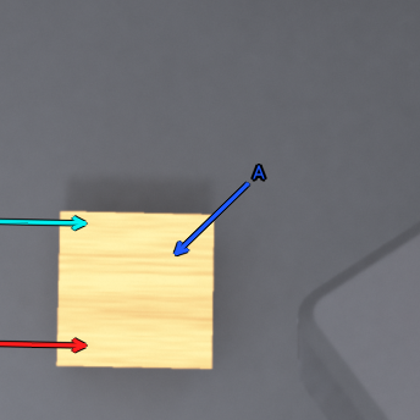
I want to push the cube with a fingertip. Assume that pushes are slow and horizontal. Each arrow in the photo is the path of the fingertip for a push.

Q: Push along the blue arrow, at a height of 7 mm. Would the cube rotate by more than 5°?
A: No
